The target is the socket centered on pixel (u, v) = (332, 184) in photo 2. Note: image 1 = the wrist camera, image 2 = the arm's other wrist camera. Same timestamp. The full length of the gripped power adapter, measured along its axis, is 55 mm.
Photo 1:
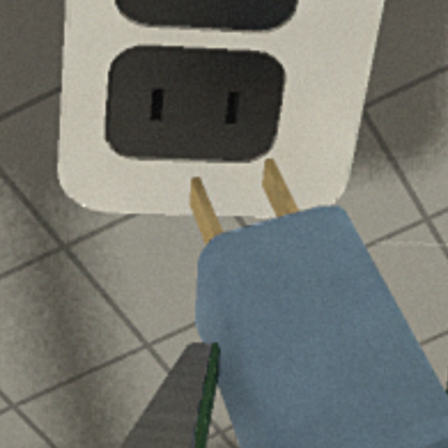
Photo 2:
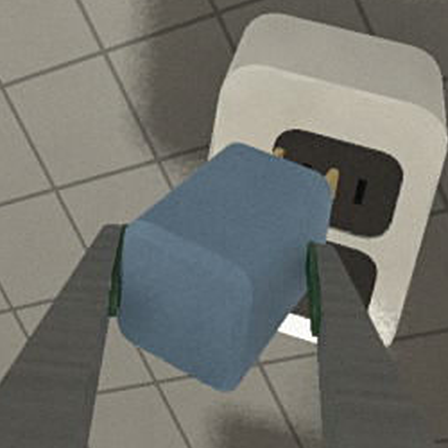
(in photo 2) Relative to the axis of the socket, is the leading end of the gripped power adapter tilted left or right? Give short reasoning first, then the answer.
Leading end at (306, 171)
50 mm back along its center line: (189, 294)
If it were straight, that would be at (271, 361)
The difference has a component of 92.4 px left
At about 6.3 px/mm, that's 92.4 / 6.3 = 14.7 mm
Its back end leans asin(14.7 / 50) = 17° that way, so its leading end points right
=> right
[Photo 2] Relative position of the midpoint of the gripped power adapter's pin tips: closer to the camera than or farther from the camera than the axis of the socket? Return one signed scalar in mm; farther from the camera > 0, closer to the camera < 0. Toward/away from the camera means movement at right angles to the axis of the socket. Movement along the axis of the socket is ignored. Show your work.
Photo 2: leading end at (306, 171), socket at (332, 184)
Photo 1: leading end at (230, 179), socket at (194, 106)
Let g be the gap along the axis, d the offset away from photo 2's camera, and s the offset to the right in photo 2
s ≈ -6.0 mm
In photo 2 it looks -1.5 mm out along the axis: 0.59 g + 0.81 d + 0.02 s = -1.5
In photo 1 it looks 12.2 mm out along the axis: 0.6 g - 0.8 d - 0.04 s = 12.2
Solving: g = 9.0 mm, d = -8.2 mm
=> -8.2
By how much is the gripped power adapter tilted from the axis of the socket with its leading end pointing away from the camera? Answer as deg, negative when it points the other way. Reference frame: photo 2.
+7
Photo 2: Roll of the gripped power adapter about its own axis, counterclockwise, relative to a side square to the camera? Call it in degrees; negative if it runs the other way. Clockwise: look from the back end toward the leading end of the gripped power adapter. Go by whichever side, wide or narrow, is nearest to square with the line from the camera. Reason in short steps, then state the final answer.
Across its leading end, its midline runs from (276, 160) to (337, 183)
Square to the camera, that would run from (282, 146) to (330, 197)
So it's rolled about 30° counterclockwise
=> +30
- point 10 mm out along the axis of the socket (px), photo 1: (196, 144)
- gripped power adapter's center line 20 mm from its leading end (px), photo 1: (275, 277)
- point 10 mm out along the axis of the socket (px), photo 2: (328, 212)
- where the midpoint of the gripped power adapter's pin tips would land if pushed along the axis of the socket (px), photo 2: (310, 147)
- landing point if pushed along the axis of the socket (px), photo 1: (228, 144)
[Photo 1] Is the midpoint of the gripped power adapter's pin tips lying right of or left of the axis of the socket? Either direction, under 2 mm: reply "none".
right
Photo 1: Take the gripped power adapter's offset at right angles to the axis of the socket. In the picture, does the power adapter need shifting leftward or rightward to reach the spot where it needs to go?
It needs shifting leftward.
